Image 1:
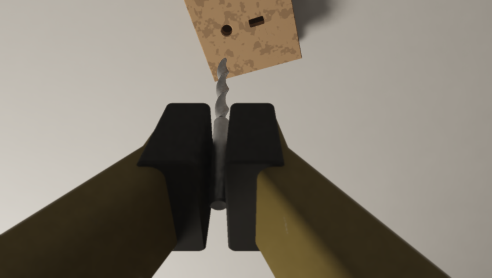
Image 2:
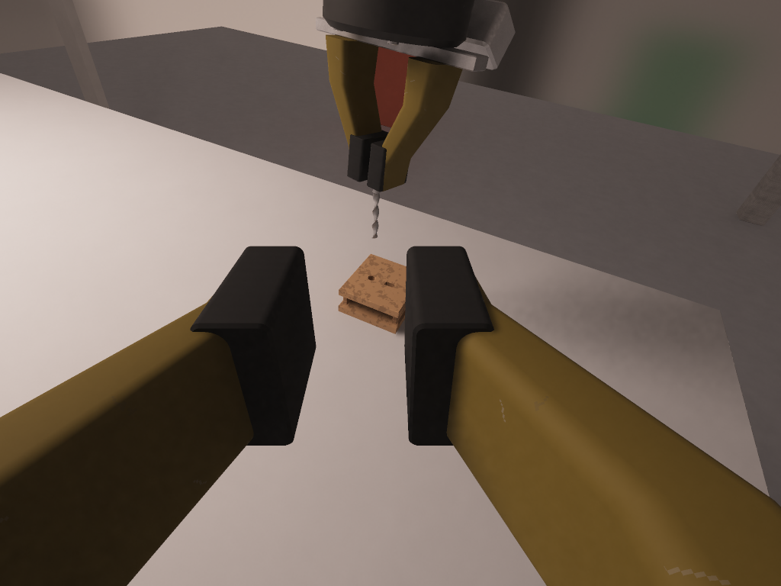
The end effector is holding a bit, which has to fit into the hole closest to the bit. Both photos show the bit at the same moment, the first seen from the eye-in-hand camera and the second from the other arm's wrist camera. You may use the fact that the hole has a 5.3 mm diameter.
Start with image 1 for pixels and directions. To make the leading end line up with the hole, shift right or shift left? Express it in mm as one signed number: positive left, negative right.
0.2
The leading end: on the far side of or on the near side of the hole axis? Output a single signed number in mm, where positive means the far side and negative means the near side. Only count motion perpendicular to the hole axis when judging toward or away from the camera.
1.1
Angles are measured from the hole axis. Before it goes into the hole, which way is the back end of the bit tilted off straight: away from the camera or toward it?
The back end is tilted 6° away from the camera.
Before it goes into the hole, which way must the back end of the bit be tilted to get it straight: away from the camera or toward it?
The back end must be tilted 6° toward the camera.
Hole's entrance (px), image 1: [226, 30]
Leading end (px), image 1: [223, 62]
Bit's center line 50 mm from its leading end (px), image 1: [220, 156]
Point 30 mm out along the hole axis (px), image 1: [224, 53]
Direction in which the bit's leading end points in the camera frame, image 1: [-0.04, -0.67, 0.74]
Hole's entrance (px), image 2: [371, 277]
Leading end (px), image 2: [374, 237]
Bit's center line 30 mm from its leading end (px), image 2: [376, 200]
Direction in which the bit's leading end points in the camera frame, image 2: [-0.06, 0.68, 0.73]
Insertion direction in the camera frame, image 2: [-0.10, 0.75, 0.66]
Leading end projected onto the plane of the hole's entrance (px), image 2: [370, 278]
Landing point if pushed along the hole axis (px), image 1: [227, 32]
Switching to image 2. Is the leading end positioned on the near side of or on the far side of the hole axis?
Near side
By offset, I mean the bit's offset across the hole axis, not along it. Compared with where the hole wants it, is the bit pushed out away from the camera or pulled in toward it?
Pulled in
